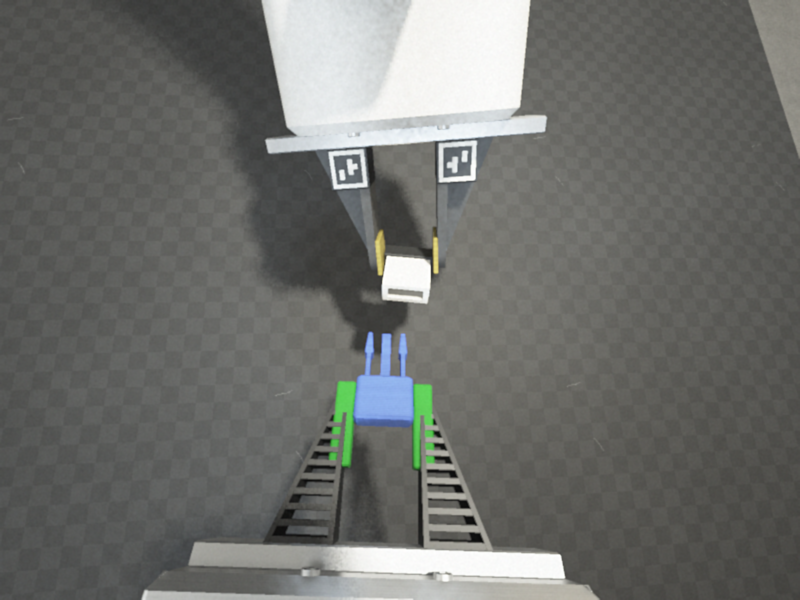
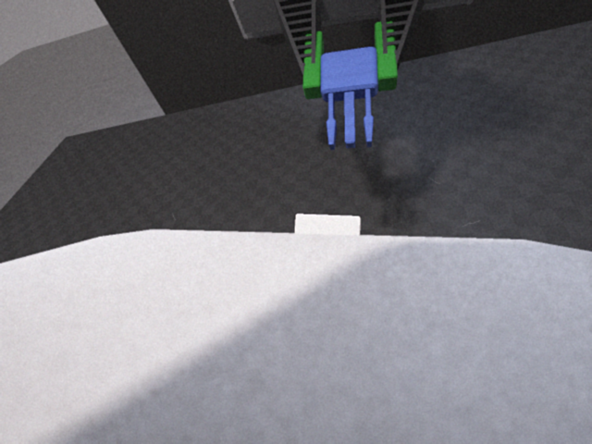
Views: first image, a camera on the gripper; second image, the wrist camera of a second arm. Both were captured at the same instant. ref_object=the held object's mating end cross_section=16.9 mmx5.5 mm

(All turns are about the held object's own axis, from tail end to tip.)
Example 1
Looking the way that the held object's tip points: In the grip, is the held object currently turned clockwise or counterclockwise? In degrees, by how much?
0°
